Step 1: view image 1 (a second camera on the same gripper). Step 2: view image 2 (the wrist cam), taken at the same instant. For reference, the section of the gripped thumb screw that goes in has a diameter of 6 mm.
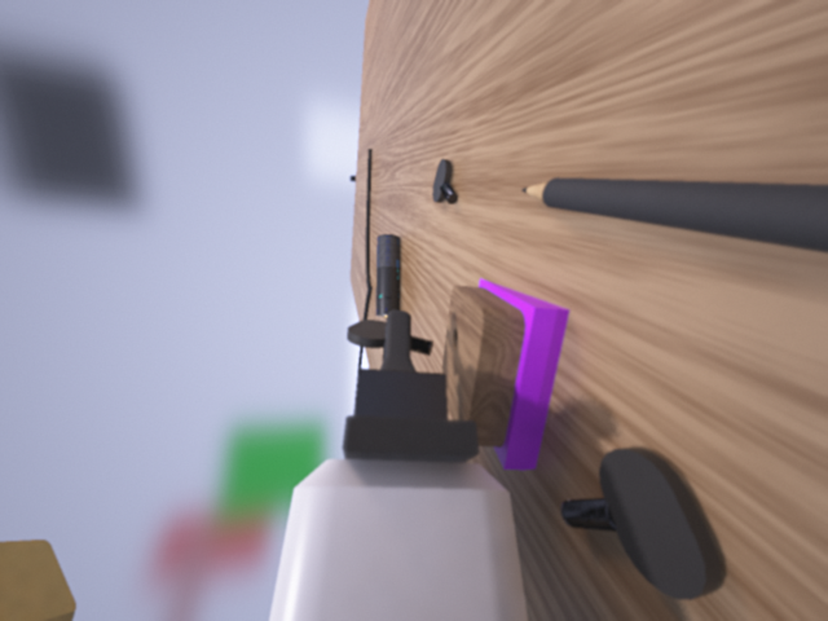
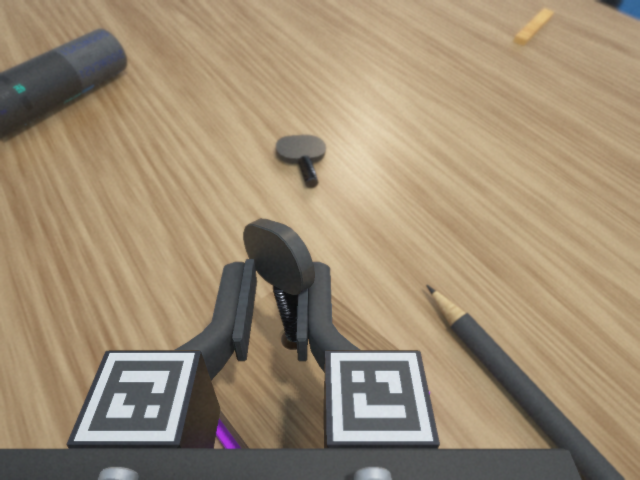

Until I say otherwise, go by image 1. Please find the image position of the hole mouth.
(455, 338)
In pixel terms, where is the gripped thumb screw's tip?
(431, 348)
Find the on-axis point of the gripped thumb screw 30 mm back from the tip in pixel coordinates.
(355, 328)
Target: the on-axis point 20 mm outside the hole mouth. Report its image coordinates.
(401, 334)
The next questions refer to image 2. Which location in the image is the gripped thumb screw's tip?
(297, 335)
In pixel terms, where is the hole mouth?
(293, 337)
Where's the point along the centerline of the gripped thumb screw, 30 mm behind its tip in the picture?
(268, 227)
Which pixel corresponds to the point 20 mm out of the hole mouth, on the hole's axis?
(288, 290)
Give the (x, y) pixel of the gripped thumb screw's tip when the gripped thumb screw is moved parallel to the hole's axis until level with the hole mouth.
(299, 355)
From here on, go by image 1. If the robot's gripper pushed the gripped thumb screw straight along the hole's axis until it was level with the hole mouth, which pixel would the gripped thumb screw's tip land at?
(457, 350)
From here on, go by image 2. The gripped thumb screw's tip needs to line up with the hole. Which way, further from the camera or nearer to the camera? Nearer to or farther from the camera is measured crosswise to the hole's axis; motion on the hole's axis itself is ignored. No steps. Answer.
further
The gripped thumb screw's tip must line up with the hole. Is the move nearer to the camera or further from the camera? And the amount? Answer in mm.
further, 6 mm
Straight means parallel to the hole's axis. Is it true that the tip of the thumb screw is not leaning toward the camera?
No
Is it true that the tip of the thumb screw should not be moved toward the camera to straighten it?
Yes
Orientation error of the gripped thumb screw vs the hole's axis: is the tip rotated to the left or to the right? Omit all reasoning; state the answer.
right
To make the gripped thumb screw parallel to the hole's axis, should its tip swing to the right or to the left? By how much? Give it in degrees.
left, 8 deg
